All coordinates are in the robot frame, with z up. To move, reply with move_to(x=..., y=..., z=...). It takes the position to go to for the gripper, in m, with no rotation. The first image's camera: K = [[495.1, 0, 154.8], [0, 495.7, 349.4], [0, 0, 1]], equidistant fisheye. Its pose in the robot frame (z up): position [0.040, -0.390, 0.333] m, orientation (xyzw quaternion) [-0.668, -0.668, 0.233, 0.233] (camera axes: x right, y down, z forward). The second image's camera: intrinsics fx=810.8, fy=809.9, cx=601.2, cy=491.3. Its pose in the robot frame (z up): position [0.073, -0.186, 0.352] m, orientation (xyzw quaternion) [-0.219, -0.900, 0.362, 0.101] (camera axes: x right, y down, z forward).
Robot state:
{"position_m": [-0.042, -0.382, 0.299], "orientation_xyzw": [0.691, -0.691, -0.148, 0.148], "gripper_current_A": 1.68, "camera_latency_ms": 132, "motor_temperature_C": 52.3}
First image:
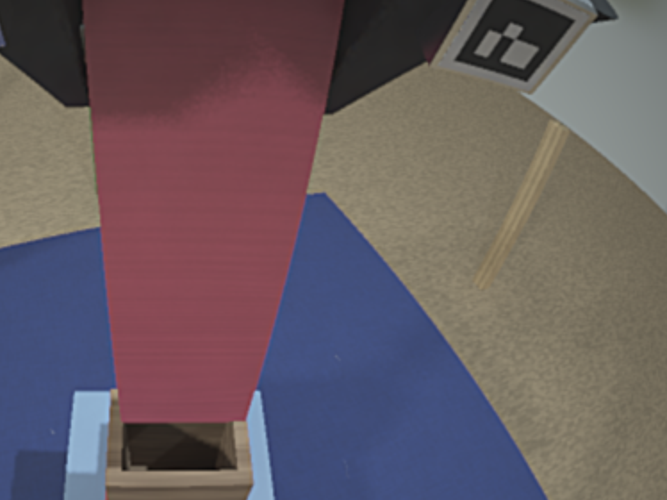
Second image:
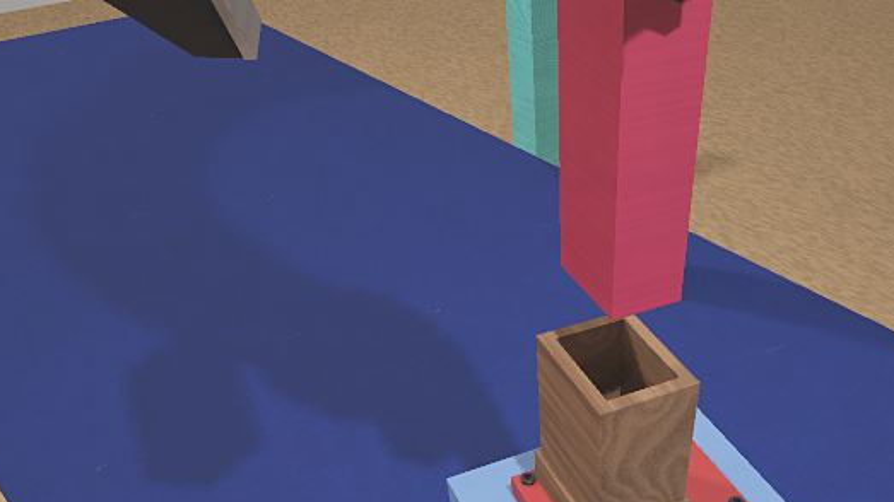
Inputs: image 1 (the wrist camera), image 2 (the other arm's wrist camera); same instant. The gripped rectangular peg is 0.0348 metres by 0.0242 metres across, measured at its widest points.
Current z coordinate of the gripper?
0.299
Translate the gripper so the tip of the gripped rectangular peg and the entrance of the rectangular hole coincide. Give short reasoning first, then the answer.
Now at [-0.042, -0.382, 0.299]
Move by [0.000, 0.000, -0.028]
x: -0.042 + 0.000 = -0.042
y: -0.382 + 0.000 = -0.382
z: 0.299 - 0.028 = 0.271
Final answer: move_to(x=-0.042, y=-0.382, z=0.271)
